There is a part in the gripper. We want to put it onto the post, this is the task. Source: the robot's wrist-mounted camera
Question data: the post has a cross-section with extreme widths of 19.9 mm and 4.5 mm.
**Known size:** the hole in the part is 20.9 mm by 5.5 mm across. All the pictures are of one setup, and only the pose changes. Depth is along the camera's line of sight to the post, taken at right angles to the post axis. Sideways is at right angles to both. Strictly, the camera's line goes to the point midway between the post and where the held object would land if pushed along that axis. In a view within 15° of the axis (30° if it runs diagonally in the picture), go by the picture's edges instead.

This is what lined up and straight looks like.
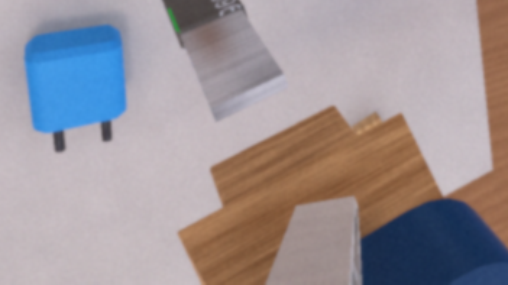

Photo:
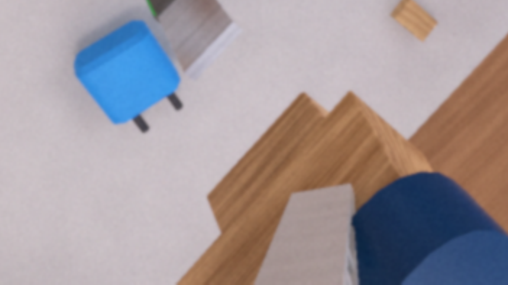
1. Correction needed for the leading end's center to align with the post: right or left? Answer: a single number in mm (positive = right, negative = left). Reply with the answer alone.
0.4

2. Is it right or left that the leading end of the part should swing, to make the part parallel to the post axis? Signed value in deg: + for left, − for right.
0
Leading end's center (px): (275, 157)
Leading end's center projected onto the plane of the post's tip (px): (212, 51)
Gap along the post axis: 54.1 mm

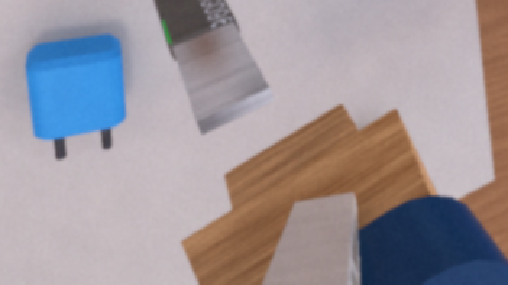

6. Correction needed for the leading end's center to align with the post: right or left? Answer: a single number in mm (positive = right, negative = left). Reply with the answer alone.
-7.7

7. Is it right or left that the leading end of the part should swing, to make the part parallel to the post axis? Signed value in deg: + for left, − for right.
4
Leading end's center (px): (296, 159)
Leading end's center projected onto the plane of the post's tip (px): (262, 94)
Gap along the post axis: 28.3 mm

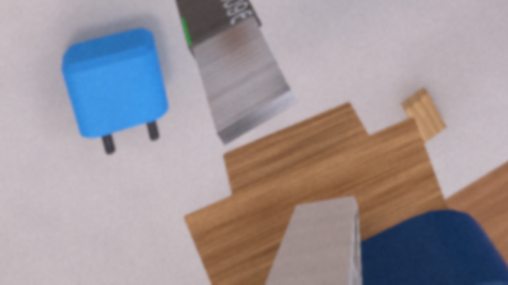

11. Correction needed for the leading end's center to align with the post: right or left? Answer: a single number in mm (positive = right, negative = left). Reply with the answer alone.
-4.8

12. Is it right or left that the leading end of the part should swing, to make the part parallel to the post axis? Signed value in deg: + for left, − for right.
2
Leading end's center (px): (295, 149)
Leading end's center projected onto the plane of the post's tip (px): (276, 107)
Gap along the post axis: 16.6 mm

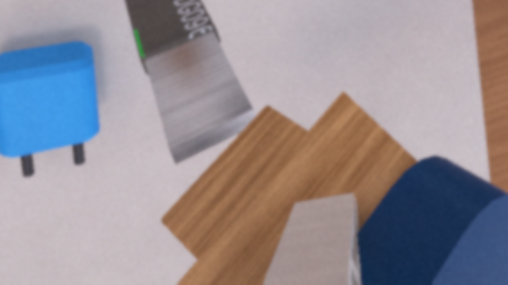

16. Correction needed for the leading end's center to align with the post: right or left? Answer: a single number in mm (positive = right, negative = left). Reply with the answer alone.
0.0

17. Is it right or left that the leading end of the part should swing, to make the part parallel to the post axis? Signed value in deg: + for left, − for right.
-19
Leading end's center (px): (231, 175)
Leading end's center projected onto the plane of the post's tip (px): (215, 136)
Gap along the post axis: 14.5 mm

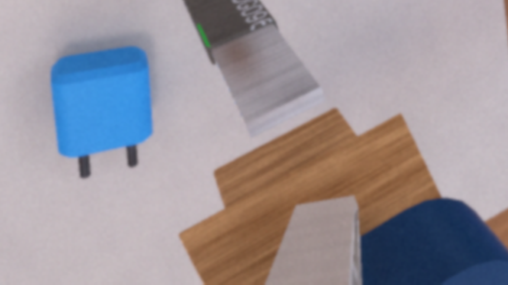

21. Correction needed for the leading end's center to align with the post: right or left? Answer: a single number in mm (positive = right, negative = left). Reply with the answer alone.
5.5
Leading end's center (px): (285, 160)
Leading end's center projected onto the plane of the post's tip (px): (267, 126)
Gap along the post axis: 14.7 mm

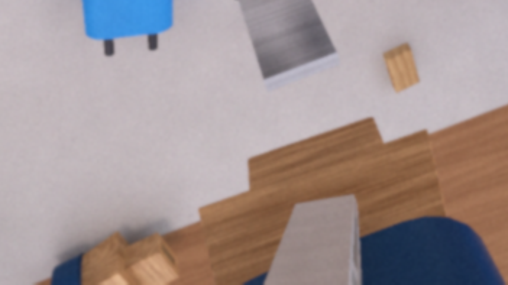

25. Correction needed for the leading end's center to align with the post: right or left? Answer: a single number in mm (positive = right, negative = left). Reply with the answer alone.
4.0

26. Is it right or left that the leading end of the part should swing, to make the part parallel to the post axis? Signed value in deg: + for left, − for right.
4
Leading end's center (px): (318, 161)
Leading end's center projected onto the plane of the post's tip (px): (290, 85)
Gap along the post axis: 25.2 mm

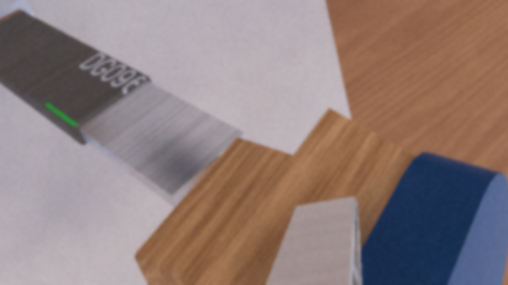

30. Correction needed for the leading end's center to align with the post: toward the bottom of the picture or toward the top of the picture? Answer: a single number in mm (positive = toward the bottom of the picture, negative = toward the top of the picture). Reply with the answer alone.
-8.0

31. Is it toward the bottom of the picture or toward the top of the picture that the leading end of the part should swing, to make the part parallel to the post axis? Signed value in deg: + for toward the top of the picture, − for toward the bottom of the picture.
9
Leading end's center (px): (199, 213)
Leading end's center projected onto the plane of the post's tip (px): (175, 195)
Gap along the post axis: 8.8 mm
